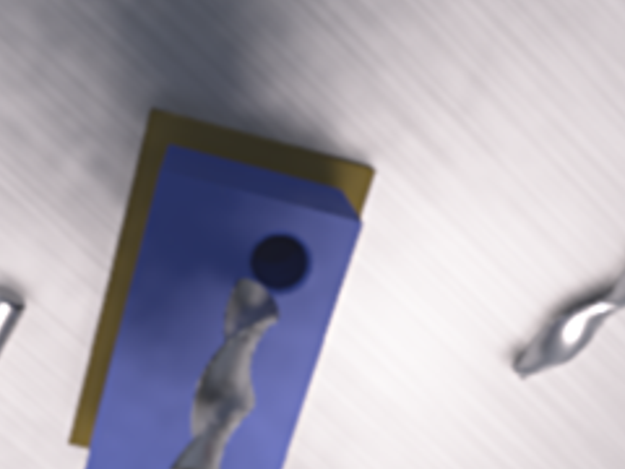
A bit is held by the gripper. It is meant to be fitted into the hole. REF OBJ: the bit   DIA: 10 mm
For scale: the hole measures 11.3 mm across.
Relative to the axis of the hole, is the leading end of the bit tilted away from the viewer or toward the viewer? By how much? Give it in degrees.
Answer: toward, 16°
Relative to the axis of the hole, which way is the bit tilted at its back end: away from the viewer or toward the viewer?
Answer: away
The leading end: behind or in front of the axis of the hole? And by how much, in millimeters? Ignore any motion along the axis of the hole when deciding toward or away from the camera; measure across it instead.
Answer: behind, 2.6 mm
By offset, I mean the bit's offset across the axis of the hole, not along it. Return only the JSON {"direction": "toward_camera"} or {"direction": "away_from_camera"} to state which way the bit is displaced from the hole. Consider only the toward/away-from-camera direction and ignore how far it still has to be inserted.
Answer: {"direction": "away_from_camera"}
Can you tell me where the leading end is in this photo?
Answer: x=257, y=296
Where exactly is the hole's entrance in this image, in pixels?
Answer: x=279, y=263
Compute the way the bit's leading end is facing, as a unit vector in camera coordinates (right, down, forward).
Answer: [0.26, -0.59, 0.77]
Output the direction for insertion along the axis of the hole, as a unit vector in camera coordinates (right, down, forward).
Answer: [0.06, -0.32, 0.95]
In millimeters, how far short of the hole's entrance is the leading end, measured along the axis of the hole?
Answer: Unclear from nearly end-on: roughly 5 to 25 mm. A side view would help.
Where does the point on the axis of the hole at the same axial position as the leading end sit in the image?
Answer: x=282, y=278
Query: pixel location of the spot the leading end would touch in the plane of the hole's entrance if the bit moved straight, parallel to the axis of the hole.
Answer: x=255, y=281
